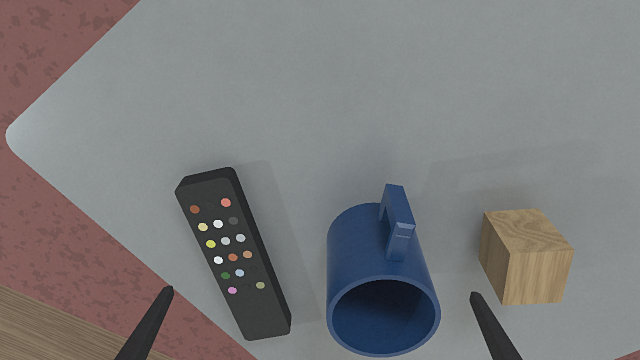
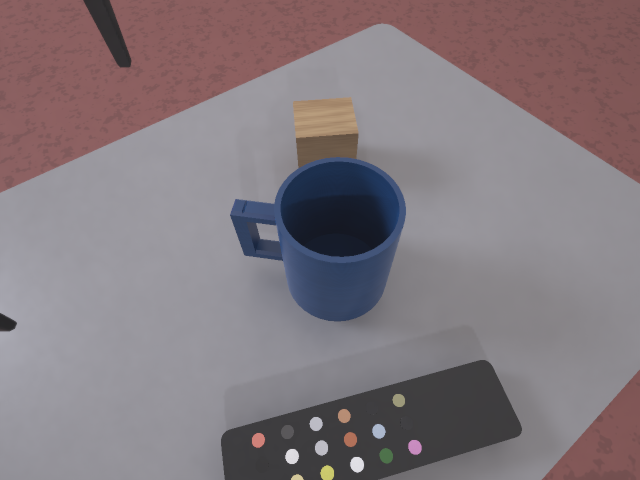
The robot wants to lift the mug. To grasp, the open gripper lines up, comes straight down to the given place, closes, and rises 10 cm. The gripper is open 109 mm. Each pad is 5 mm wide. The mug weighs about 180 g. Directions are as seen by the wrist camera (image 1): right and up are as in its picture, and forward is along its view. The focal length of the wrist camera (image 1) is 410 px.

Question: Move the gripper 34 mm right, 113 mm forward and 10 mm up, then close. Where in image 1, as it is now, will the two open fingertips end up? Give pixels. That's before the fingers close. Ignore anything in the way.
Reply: (288, 227) and (458, 230)

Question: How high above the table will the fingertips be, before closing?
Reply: 49 mm

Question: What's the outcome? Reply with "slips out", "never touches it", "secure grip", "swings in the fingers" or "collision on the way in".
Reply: secure grip

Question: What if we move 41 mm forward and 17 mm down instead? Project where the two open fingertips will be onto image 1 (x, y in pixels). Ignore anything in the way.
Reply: (204, 303) and (438, 307)

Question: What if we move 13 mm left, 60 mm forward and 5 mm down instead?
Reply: (189, 268) and (401, 272)

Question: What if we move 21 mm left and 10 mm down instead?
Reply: (116, 318) and (412, 324)

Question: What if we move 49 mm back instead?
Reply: (103, 343) and (543, 352)

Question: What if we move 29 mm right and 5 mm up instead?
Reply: (252, 275) and (549, 281)

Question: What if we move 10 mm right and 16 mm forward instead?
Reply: (211, 279) and (479, 284)

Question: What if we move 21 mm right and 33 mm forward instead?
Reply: (246, 270) and (489, 274)

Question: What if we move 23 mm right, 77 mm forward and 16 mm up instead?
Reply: (264, 223) and (460, 227)
